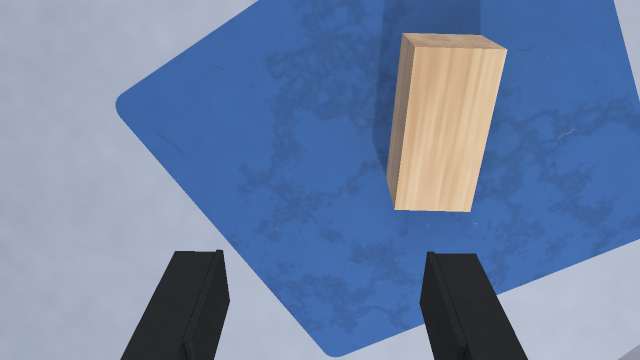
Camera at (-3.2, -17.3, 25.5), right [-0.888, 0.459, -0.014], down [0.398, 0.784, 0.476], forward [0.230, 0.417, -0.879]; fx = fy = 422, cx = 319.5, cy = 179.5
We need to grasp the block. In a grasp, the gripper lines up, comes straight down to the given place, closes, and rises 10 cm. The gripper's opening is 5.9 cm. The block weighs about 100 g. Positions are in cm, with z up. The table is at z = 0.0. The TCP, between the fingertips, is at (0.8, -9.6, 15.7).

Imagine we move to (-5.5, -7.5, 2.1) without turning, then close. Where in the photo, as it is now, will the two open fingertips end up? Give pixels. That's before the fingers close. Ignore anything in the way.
(389, 101) and (493, 102)

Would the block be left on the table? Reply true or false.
false
